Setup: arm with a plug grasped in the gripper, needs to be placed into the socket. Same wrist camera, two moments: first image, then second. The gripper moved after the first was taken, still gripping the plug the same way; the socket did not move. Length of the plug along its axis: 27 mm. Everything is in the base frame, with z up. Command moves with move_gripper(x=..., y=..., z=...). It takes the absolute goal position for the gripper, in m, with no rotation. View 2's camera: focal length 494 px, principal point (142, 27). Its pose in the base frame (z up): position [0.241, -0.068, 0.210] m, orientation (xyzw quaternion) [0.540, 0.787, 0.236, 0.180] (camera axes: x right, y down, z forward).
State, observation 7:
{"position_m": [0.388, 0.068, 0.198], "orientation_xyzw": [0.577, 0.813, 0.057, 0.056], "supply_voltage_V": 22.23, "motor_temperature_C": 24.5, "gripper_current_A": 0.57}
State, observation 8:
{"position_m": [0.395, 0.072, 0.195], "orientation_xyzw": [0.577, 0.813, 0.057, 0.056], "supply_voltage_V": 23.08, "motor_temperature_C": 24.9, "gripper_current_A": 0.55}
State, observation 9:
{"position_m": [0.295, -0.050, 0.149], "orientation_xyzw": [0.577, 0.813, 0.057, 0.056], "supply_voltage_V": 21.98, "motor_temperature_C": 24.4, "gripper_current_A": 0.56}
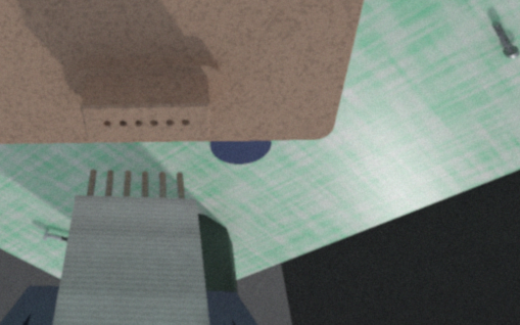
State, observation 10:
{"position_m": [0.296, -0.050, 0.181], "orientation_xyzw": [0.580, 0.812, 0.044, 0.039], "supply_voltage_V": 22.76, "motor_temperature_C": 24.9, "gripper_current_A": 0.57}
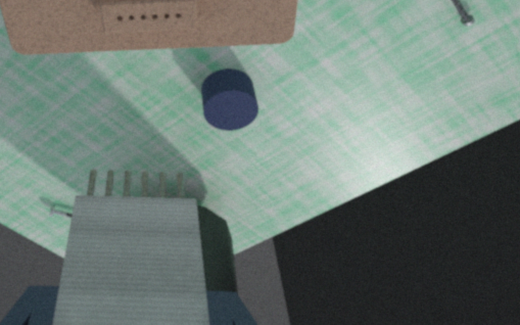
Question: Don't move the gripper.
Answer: move_gripper(x=0.296, y=-0.050, z=0.181)
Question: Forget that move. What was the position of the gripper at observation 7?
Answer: [0.388, 0.068, 0.198]
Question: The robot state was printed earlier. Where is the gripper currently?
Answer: [0.296, -0.050, 0.181]
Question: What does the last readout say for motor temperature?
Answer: 24.9 C
